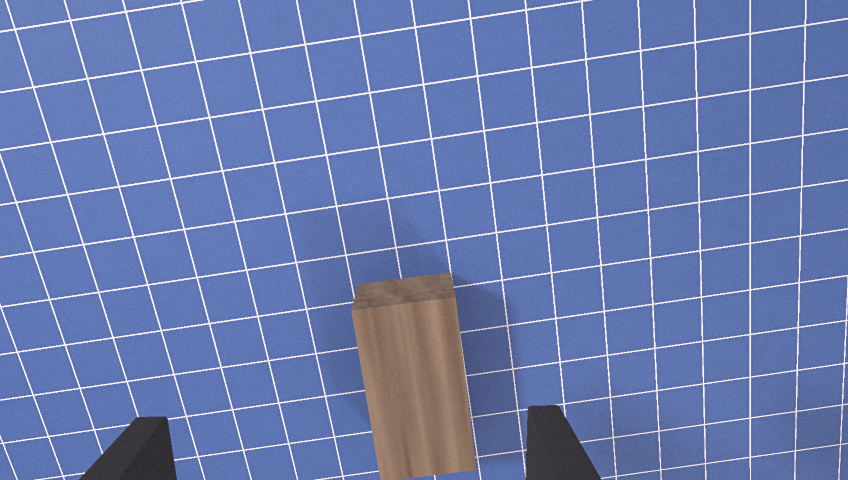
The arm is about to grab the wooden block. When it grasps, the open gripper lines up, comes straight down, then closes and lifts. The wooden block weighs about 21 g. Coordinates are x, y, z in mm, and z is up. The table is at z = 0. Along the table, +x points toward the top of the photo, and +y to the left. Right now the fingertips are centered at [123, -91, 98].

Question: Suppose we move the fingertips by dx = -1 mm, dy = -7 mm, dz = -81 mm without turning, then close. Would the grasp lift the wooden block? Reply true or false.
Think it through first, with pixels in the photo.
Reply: Open fingertips: [313, 294] and [495, 290]
Their height above the table: 17 mm
Way in: clear.
The fingers overlap it by 5 mm from their tips.
Width at the pads: 29 mm
Once gripped, the pads press on it head-on.
Weight: about 21 g
Center of mass: [416, 375], 24 mm horizontally from the middle of where it's gripped
The pads can hold that.
Answer: true

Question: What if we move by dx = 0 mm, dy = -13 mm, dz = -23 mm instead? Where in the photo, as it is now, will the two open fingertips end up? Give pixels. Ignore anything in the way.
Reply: [295, 400] and [570, 393]

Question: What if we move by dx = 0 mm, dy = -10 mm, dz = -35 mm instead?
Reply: [292, 368] and [540, 361]

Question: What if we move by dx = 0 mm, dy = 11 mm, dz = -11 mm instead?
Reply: [133, 441] and [445, 432]

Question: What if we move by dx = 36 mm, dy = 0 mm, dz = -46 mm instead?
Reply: [243, 183] and [491, 178]

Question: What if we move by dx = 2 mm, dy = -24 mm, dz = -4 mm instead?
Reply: [345, 454] and [675, 444]
